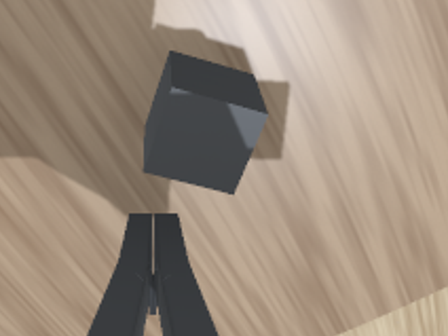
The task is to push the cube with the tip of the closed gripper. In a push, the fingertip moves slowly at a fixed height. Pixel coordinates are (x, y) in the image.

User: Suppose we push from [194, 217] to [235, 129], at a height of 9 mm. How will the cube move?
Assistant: It slides, and turns counterclockwise by about 35° (seen from above).

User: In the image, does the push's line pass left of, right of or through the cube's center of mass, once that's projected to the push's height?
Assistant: Right of it

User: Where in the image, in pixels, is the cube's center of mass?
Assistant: [201, 121]

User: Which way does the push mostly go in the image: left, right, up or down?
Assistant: up
